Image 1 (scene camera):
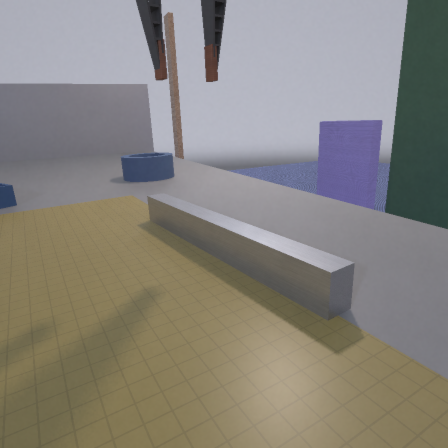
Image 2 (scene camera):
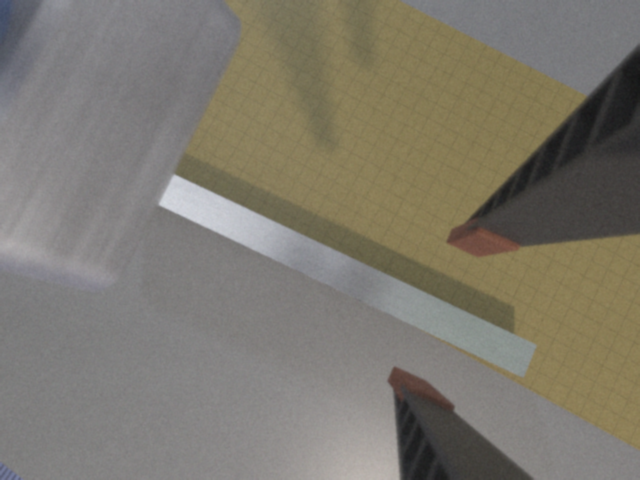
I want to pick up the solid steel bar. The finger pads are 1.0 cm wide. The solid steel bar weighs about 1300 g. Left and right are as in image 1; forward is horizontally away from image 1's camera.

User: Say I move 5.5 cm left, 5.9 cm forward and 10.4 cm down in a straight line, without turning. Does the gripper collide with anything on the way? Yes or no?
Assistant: No
